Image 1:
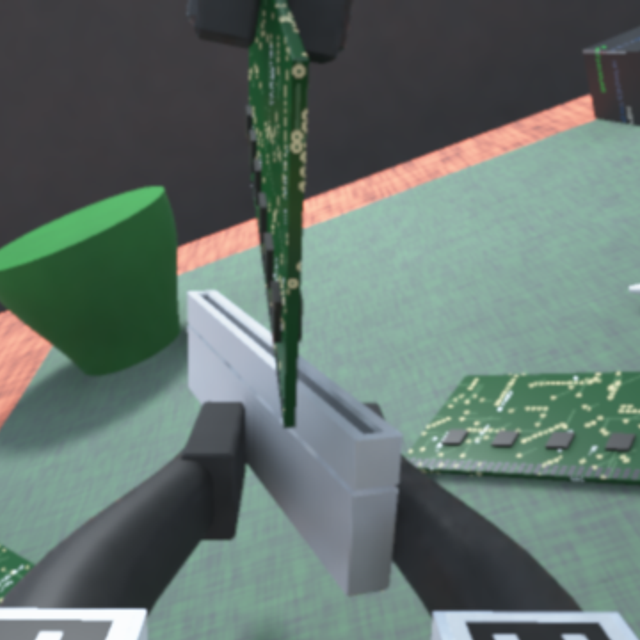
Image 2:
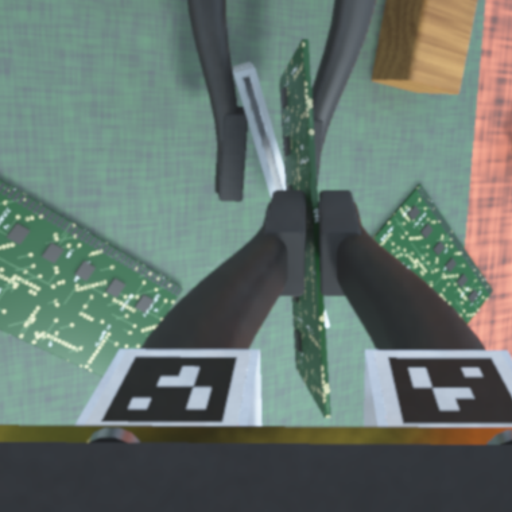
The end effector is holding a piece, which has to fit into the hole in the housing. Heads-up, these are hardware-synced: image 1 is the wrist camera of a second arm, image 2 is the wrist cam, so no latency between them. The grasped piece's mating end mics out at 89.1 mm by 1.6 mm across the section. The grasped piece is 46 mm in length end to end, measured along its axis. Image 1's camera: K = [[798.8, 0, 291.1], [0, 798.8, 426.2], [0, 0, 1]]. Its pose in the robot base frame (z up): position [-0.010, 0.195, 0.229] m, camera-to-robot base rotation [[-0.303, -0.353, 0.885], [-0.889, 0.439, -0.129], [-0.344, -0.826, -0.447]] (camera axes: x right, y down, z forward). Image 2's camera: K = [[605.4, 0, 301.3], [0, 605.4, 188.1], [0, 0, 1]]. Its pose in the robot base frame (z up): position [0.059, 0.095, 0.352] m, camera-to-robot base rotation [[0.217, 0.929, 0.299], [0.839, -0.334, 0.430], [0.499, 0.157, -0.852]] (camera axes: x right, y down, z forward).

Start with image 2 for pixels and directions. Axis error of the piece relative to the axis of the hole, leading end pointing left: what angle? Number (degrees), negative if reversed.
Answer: 7
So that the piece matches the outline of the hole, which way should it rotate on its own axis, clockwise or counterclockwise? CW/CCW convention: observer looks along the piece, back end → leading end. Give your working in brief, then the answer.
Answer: Across its leading end, its midline runs from (282, 87) to (297, 360)
Matched to the hole, that would run from (248, 92) to (331, 352)
So it's rolled about 14° clockwise
Answer: counterclockwise
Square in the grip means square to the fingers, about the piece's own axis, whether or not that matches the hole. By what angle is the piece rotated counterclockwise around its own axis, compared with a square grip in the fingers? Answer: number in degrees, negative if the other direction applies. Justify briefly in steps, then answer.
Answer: Across its leading end, its midline runs from (282, 87) to (297, 360)
Square in the fingers, that would run from (289, 87) to (289, 361)
So it's rolled about 3° counterclockwise
Answer: 3
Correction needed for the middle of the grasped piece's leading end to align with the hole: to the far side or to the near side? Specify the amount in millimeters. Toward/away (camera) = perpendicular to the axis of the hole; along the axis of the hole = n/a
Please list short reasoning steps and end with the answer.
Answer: Image 2: leading end at (289, 222), hole at (285, 209)
Image 1: leading end at (267, 266), hole at (265, 343)
Let g be the gap along the axis, d the offset away from image 2's camera, and s the offset to the right in image 2
s ≈ 0.0 mm
In image 2 it looks 4.5 mm out along the axis: 0.32 g + 0.95 d = 4.5
In image 1 it looks 13.4 mm out along the axis: 0.96 g + 0.25 d - 0.09 s = 13.4
Solving: g = 13.9 mm, d = 0.0 mm
Answer: 0.0 mm
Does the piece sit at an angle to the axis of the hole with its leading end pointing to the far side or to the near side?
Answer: far side
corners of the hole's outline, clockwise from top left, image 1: (201, 295), (210, 294), (373, 426), (360, 427)
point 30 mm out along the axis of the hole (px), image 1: (269, 169)
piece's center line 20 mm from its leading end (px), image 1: (267, 153)
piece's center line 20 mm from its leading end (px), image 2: (299, 224)
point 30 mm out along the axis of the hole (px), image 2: (296, 241)
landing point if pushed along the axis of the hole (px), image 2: (285, 209)
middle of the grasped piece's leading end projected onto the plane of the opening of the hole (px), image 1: (265, 343)
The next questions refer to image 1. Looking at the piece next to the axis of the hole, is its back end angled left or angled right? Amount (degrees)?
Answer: left, 1°
